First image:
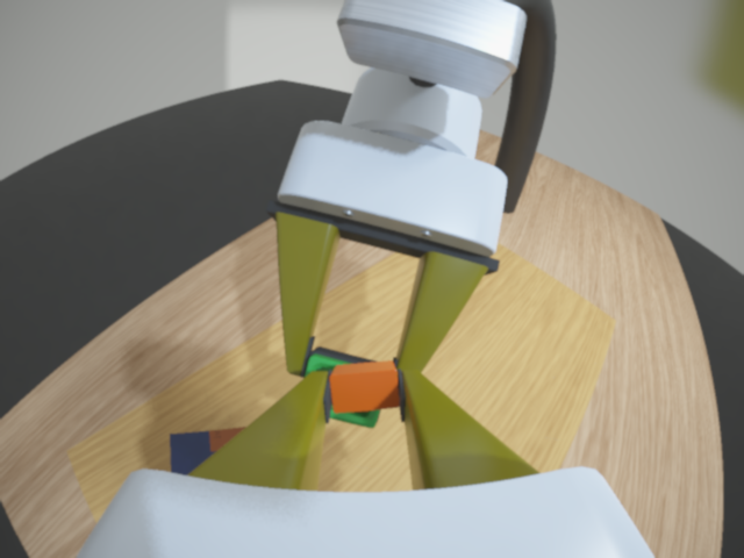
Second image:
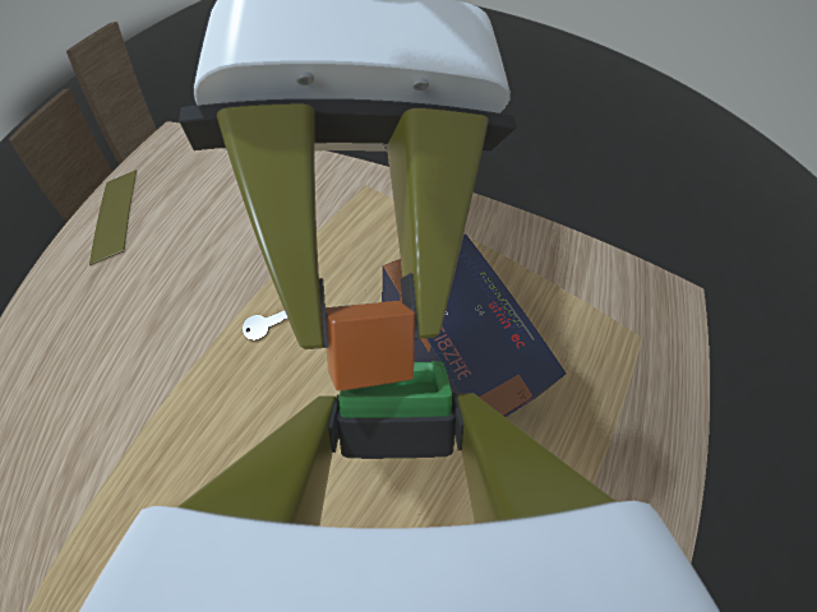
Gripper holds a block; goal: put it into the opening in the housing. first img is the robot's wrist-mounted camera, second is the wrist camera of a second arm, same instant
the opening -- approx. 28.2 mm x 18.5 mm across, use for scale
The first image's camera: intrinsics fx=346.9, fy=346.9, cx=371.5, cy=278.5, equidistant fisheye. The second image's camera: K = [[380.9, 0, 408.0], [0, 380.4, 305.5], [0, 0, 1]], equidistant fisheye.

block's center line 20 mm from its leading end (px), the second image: (367, 313)
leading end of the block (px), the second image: (369, 374)
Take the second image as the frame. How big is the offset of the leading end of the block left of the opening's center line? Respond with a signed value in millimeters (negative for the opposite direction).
8.3
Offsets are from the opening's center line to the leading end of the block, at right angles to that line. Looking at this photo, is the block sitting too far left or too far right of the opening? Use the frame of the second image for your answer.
It's sitting too far left.
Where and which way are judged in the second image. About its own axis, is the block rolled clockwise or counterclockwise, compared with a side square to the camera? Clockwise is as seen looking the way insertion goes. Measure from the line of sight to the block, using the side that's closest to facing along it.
counterclockwise
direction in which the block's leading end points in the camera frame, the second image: [-0.01, 0.96, 0.28]
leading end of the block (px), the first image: (365, 379)
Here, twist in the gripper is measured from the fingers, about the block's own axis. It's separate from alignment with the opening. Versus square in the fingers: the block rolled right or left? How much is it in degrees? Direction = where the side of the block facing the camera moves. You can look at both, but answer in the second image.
right, 4°
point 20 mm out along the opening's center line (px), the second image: (393, 322)
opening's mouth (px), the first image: (342, 393)
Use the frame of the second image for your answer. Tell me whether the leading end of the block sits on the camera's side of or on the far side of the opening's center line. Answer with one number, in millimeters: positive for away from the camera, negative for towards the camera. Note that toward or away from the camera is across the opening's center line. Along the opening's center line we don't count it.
-9.7
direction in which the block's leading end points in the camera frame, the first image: [0.00, 0.07, 1.00]
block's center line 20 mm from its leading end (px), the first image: (364, 391)
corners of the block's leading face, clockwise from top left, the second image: (327, 370), (398, 360), (414, 379), (336, 391)
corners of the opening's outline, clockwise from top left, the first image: (316, 365), (379, 381), (368, 420), (306, 404)
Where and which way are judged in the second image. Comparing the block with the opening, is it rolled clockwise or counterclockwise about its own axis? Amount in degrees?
counterclockwise, 20°
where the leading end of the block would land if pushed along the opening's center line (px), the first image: (365, 376)
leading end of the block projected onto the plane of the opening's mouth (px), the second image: (370, 393)
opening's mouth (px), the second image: (395, 378)
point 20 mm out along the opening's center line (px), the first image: (339, 407)
